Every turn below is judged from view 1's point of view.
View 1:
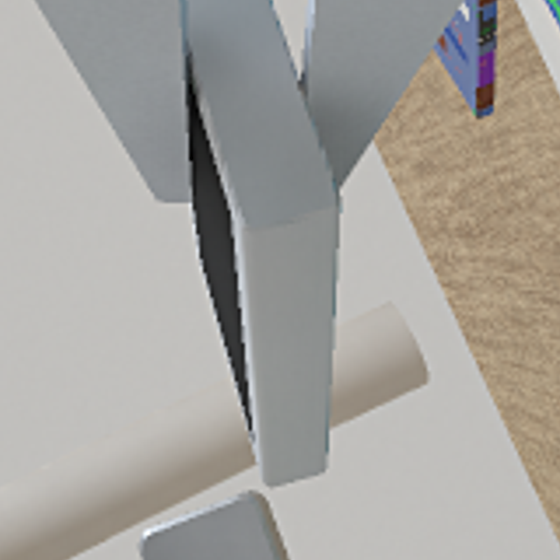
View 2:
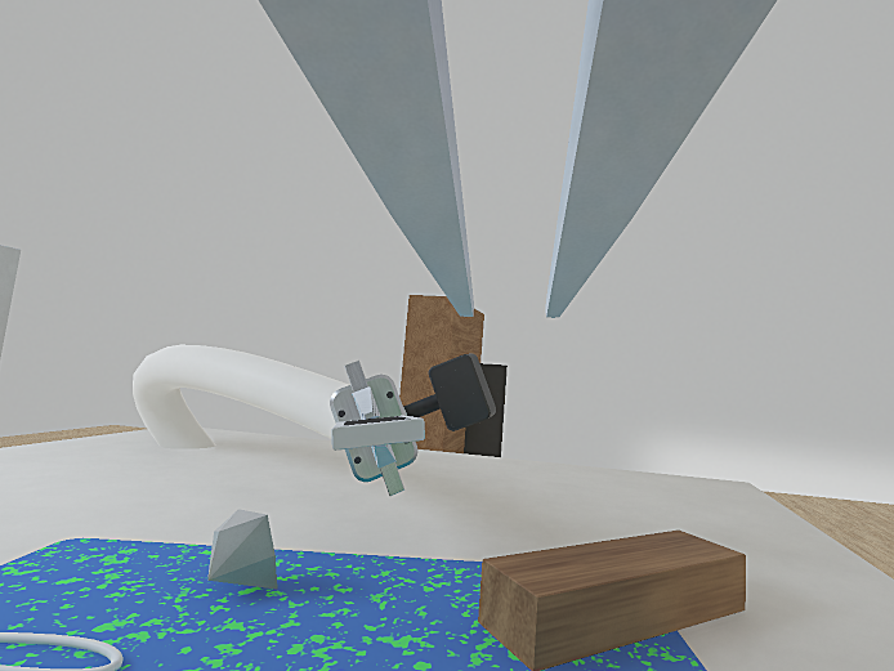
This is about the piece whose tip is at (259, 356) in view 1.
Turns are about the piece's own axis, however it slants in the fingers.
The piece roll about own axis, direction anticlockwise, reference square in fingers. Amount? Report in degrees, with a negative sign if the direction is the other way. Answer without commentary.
16

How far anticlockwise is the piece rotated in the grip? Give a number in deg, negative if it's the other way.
16
